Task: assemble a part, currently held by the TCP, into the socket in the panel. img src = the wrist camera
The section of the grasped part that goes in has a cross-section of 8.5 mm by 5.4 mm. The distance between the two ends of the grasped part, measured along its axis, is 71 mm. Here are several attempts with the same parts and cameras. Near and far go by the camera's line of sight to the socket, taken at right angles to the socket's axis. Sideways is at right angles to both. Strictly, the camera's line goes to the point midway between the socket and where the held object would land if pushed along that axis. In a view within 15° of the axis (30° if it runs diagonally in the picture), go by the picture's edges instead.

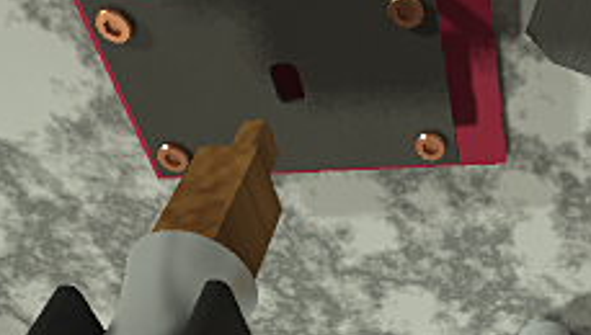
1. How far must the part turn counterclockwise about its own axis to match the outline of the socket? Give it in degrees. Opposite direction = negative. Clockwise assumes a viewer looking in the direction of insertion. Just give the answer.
0

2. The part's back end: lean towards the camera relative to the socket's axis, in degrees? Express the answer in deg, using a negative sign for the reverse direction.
0
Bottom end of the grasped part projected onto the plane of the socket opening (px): [287, 83]

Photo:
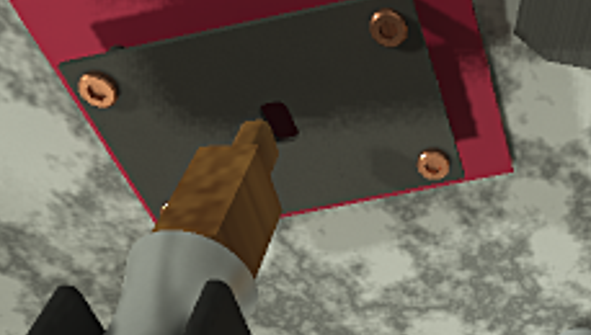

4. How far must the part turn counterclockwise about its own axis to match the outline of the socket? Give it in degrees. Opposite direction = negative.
+7

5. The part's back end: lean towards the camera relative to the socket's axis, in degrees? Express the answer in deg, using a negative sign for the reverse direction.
-3
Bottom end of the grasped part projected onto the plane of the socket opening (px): [272, 109]

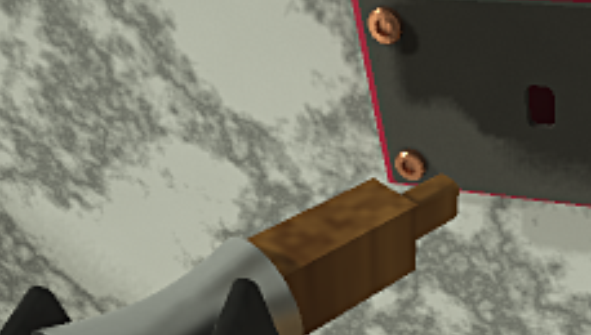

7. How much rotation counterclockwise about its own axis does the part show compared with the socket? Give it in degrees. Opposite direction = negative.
-10
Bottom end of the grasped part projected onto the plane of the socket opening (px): [490, 135]
